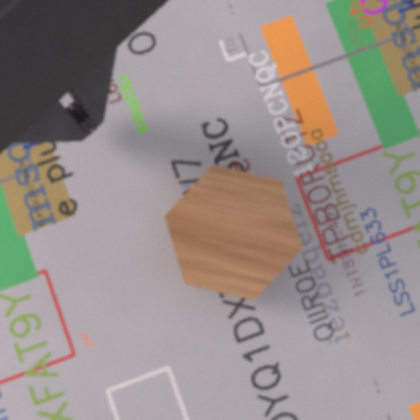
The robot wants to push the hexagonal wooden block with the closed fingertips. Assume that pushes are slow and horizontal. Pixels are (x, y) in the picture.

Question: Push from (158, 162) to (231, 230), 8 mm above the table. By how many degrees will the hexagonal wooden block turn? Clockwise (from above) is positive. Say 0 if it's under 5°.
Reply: 0
